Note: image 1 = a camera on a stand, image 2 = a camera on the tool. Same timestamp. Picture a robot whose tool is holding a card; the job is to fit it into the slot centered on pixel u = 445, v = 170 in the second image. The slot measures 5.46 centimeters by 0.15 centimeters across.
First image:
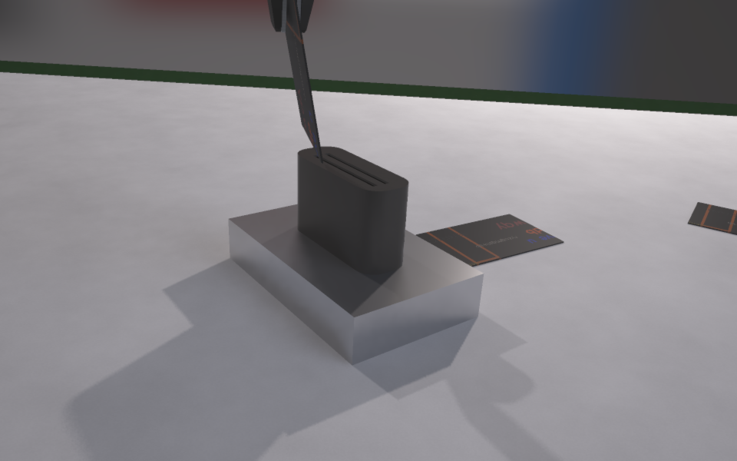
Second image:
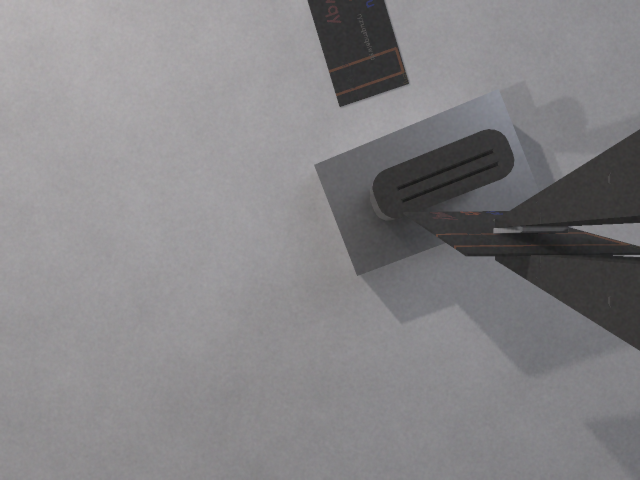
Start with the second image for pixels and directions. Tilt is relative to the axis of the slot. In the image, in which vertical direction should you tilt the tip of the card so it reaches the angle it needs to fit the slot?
Down
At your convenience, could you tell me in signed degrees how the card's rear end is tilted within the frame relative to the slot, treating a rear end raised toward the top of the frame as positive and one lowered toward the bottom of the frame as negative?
-11°
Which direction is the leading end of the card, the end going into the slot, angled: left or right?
left
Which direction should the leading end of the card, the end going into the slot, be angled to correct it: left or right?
right
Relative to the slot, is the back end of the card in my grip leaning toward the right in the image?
Yes
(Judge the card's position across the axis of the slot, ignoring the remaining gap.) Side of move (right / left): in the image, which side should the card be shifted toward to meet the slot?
Left
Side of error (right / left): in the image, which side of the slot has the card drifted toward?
Right
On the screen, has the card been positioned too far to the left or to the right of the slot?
It has been positioned too far to the right.
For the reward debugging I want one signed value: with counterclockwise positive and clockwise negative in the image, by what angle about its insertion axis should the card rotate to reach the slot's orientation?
21°
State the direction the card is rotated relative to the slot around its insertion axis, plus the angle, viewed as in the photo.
clockwise, 21°
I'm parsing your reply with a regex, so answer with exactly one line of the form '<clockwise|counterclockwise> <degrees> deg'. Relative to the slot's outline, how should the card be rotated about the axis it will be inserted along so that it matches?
counterclockwise 21 deg
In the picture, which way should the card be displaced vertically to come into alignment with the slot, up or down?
Up
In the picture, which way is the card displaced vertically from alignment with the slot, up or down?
Down
